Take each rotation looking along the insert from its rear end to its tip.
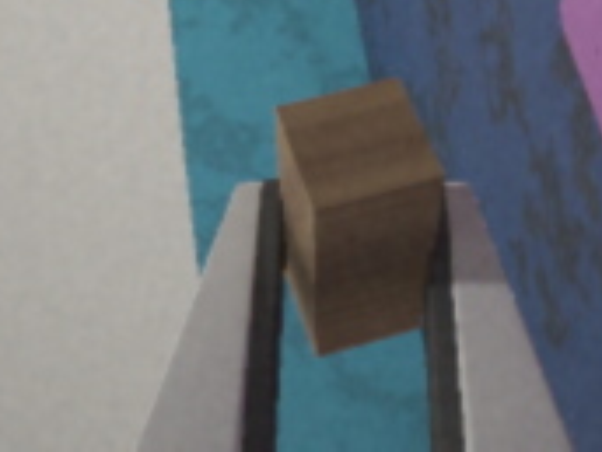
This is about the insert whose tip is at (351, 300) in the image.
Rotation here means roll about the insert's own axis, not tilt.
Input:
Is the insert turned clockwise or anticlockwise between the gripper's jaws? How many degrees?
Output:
Anticlockwise, 19°
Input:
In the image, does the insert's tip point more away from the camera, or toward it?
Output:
Away
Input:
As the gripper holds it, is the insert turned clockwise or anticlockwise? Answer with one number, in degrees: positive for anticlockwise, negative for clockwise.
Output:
19
